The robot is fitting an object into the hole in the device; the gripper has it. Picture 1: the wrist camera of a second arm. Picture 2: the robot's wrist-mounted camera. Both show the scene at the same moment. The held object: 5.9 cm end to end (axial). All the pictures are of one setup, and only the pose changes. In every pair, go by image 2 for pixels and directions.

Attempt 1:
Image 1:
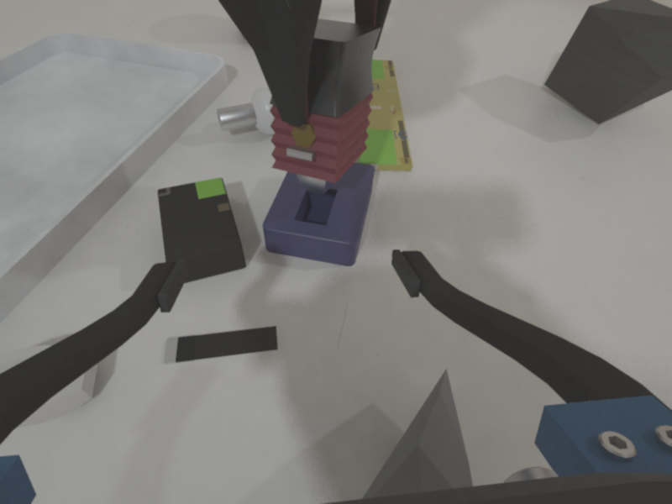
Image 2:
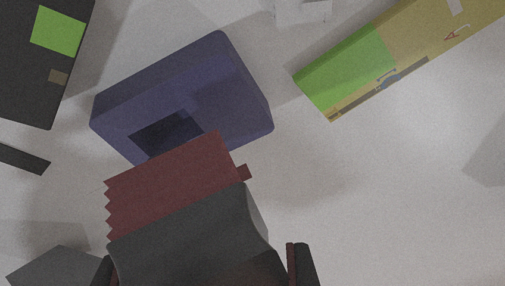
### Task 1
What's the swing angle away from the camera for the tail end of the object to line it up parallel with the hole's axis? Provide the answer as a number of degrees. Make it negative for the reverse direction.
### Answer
7

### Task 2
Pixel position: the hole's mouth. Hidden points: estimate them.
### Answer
(166, 134)

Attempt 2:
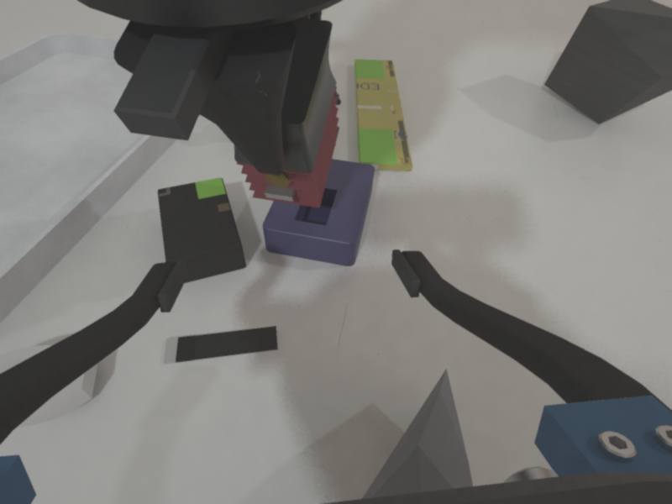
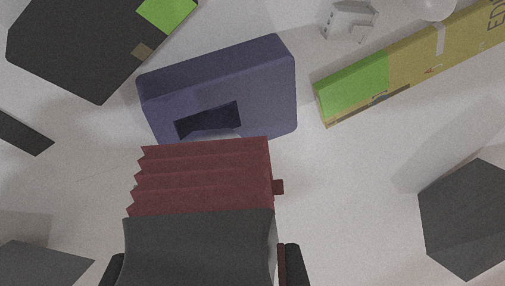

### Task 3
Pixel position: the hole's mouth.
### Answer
(208, 123)

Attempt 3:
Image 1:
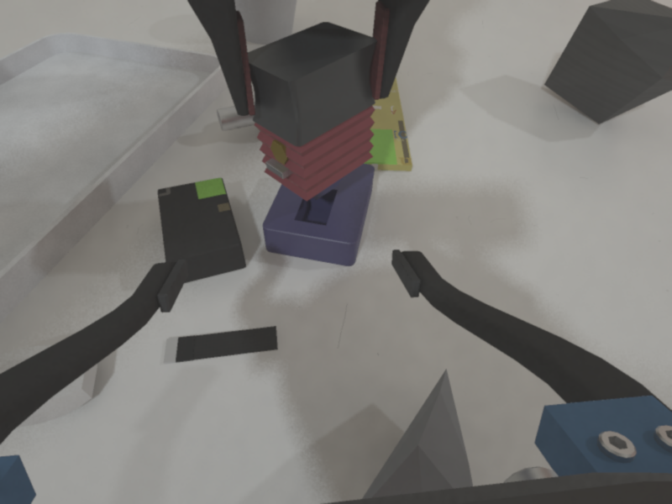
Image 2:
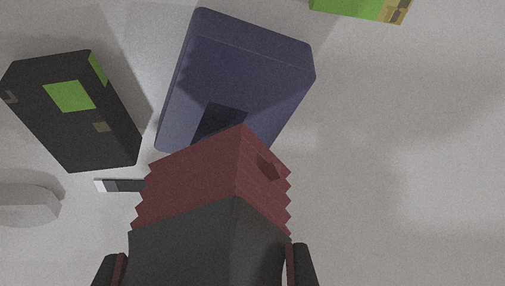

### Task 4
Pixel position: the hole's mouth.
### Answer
(217, 129)

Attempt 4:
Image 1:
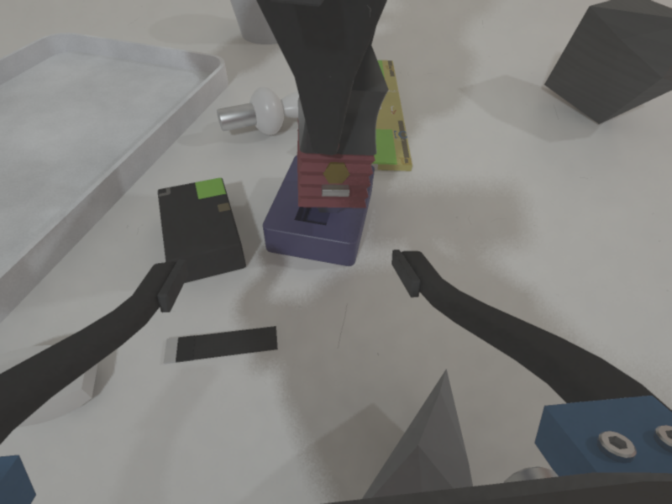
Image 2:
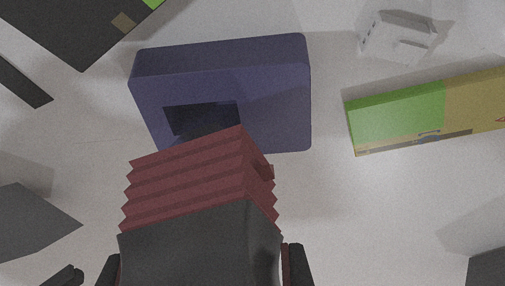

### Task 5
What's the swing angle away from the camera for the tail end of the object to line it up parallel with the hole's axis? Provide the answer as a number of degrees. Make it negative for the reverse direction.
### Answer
-2

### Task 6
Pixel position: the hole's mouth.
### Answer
(203, 118)
